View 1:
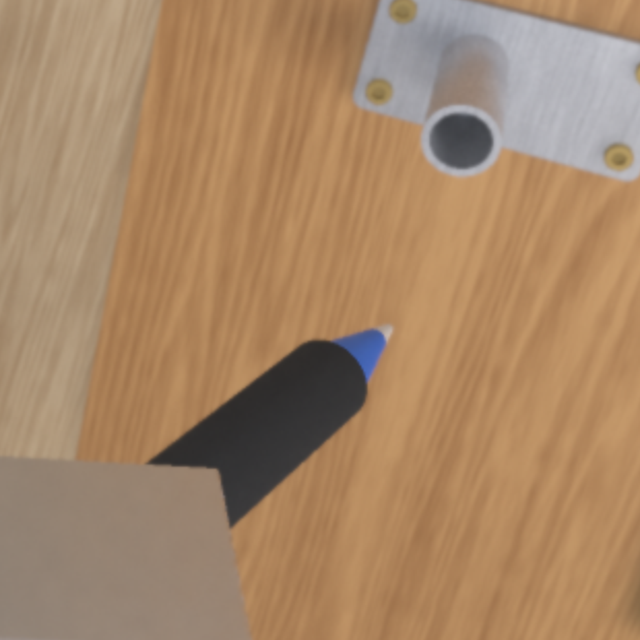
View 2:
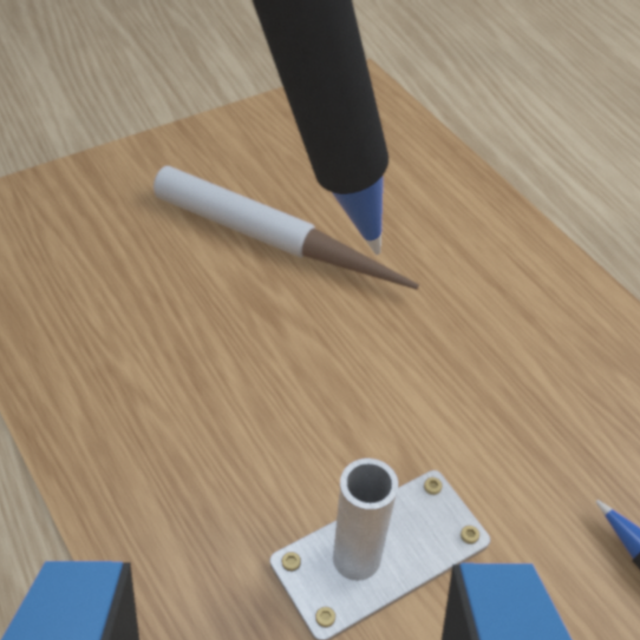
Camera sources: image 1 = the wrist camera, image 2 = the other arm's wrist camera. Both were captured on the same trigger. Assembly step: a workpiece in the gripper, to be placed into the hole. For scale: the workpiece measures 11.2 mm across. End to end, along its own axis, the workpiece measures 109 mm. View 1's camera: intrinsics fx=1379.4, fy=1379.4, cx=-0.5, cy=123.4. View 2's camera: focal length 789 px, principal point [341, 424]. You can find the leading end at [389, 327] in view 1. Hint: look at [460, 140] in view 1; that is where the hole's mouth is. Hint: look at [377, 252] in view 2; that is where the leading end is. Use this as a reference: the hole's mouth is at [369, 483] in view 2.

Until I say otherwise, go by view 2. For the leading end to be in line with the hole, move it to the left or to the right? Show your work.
Leading end at [377, 252], hole at [369, 483]
Gap along the axis ≈ 81.3 mm
Pushed straight in, it lands at [348, 488]
Its miss has a component of 20.0 px to the left
Scale that way ≈ 3.92 px/mm
Offset = 20.0 / 3.92 = 5.1 mm
Answer: right
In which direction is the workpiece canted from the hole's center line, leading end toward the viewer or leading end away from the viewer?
away
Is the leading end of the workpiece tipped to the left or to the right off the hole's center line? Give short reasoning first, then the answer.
Leading end at [377, 252]
30 mm back along its center line: [336, 114]
If it were straight, that would be at [397, 91]
The difference has a component of 56.1 px to the left
At about 7.31 px/mm, that's 56.1 / 7.31 = 7.7 mm
Its tail end leans asin(7.7 / 30) = 15° that way, so its leading end points to the right
Answer: right
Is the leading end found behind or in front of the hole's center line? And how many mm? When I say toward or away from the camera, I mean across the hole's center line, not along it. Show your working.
View 2: leading end at [377, 252], hole at [369, 483]
View 1: leading end at [389, 327], hole at [460, 140]
Let g be the gap along the axis, d the offset away from view 2's camera, and s the offset to the right in view 2
s ≈ -5.1 mm
In view 2 it looks 38.7 mm out along the axis: 0.5 g + 0.86 d + 0.02 s = 38.7
In view 1 it looks 27.8 mm out along the axis: 0.37 g - 0.64 d + 0.68 s = 27.8
Solving: g = 81.0 mm, d = -2.0 mm
Answer: in front, 2.0 mm
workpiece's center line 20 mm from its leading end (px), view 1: [328, 378]
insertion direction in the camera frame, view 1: [0.35, -0.35, 0.87]
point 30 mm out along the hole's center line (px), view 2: [380, 416]
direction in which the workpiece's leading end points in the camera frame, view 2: [0.23, 0.43, 0.87]
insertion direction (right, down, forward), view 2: [-0.05, 0.56, 0.83]
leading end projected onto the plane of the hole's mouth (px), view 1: [434, 126]
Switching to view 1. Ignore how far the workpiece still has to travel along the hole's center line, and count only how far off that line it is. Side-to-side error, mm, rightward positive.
-5.3 mm
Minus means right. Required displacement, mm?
-5.3 mm
